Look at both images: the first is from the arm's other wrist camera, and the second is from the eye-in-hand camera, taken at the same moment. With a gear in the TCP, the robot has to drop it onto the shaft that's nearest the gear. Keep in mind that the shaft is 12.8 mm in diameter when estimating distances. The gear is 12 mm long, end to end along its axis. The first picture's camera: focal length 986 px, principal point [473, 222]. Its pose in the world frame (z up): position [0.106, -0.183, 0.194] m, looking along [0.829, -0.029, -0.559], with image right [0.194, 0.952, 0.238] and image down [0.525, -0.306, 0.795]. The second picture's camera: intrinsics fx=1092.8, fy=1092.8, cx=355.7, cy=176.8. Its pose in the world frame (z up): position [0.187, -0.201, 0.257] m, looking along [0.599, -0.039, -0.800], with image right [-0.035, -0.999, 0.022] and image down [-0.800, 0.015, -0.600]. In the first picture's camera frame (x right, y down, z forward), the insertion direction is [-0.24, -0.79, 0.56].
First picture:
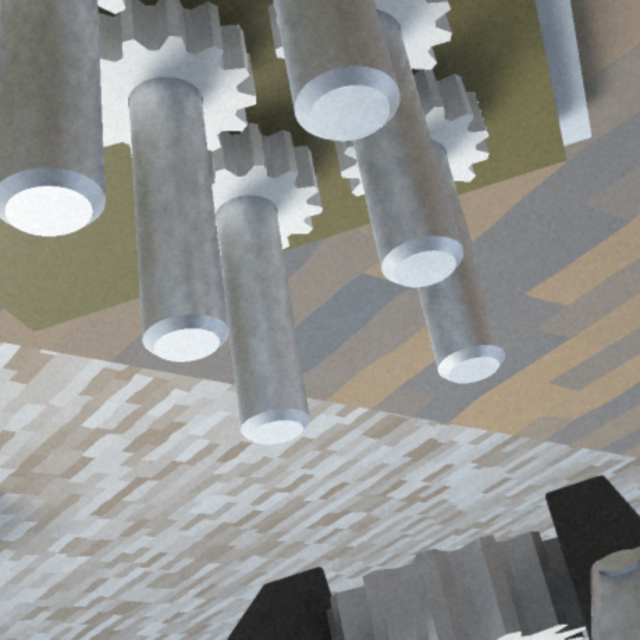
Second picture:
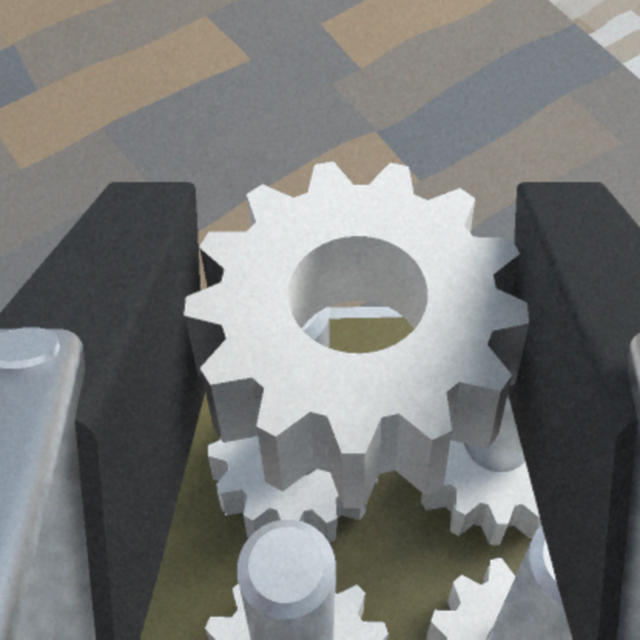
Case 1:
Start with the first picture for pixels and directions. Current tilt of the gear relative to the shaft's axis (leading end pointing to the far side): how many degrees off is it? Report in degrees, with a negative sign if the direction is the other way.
-2

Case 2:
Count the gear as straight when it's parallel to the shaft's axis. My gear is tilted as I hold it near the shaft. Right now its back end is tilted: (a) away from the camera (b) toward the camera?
a

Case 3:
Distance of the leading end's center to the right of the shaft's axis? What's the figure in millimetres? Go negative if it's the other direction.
-7.4

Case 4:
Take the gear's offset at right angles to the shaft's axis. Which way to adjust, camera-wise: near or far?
Near.

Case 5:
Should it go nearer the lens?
Yes

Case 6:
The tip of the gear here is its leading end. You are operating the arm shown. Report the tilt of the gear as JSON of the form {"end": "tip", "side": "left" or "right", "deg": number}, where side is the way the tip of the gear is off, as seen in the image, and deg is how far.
{"end": "tip", "side": "left", "deg": 2}

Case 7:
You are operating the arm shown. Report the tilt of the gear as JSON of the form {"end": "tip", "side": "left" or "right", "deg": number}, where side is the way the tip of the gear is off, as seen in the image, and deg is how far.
{"end": "tip", "side": "left", "deg": 2}

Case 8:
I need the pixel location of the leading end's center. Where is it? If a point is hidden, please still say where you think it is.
[445, 578]

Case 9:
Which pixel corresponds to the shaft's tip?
[425, 269]

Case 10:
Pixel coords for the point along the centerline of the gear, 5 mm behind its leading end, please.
[454, 616]

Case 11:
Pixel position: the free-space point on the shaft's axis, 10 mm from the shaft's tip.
[439, 325]

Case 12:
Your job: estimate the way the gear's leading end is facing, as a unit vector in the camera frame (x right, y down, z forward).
[-0.27, -0.81, 0.52]

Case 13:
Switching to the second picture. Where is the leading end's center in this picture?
[357, 354]

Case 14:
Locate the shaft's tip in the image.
[286, 564]

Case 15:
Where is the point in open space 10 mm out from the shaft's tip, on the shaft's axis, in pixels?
[283, 538]

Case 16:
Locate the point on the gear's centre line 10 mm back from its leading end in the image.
[357, 301]

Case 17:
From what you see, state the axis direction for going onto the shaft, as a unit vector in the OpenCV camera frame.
[-0.02, 0.60, 0.80]

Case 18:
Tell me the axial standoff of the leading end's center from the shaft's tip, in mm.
42.8 mm

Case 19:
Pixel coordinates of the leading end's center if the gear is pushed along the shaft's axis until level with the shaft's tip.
[350, 505]

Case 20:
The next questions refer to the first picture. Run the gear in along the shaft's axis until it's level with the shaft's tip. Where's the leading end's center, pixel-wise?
[385, 308]
